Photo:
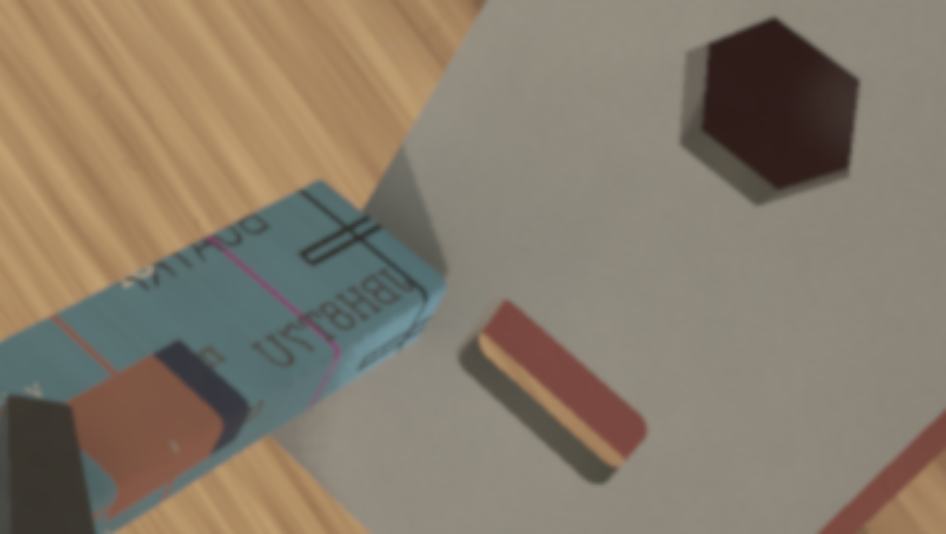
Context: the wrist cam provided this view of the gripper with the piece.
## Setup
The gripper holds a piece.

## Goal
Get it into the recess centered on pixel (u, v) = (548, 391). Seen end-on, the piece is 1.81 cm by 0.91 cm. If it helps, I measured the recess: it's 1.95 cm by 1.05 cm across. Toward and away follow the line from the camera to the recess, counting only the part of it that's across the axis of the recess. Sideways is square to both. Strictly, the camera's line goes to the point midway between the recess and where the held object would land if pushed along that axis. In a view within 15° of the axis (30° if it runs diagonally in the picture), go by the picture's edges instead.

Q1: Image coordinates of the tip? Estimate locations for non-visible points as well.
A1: (370, 256)
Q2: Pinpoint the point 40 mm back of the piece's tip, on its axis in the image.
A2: (114, 403)
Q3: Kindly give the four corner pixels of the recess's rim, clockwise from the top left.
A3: (498, 290), (655, 427), (598, 492), (450, 358)
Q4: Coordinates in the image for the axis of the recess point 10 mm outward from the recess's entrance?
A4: (494, 431)
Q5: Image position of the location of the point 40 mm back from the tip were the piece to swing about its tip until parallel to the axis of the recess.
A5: (114, 407)
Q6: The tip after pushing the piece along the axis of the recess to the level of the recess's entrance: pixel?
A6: (371, 256)
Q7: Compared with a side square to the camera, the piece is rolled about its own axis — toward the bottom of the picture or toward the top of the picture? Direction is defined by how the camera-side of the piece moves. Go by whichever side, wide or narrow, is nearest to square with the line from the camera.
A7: Up
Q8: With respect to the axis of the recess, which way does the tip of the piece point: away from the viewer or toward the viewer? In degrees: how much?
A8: Away, 1°
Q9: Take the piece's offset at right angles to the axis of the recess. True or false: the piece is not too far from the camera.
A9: False
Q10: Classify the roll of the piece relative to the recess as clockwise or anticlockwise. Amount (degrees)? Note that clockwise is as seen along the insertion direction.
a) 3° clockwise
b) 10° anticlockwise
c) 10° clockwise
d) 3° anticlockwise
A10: d
